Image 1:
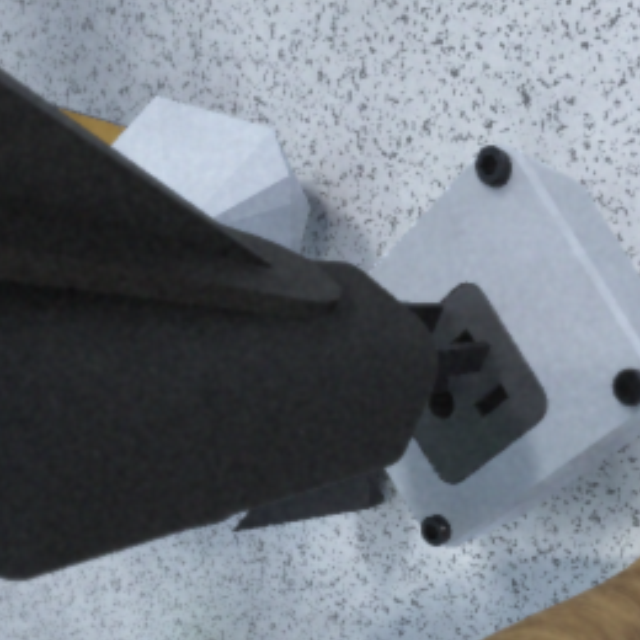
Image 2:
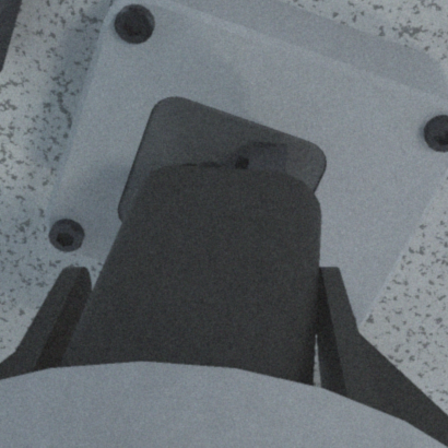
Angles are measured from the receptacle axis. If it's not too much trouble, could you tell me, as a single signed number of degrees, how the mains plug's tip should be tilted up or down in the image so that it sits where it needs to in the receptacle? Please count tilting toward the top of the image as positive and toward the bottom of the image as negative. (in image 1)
-4°

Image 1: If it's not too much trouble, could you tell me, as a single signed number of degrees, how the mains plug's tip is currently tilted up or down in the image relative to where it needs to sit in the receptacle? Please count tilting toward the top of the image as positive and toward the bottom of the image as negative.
+4°

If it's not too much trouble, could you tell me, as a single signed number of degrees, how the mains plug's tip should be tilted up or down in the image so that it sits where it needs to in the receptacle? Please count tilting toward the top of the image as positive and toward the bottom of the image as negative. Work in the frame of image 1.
-4°

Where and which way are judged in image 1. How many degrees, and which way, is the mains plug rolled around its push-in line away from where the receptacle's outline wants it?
20° counterclockwise.

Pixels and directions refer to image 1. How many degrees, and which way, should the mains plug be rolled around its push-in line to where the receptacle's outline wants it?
20° clockwise.

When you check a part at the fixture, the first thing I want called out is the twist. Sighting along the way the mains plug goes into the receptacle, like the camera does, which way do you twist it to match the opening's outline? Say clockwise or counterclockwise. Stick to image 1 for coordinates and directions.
clockwise

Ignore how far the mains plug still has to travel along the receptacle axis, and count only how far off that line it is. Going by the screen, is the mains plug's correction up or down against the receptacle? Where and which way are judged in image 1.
The correction is down on the screen.

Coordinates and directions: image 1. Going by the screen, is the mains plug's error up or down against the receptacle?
The error is up on the screen.
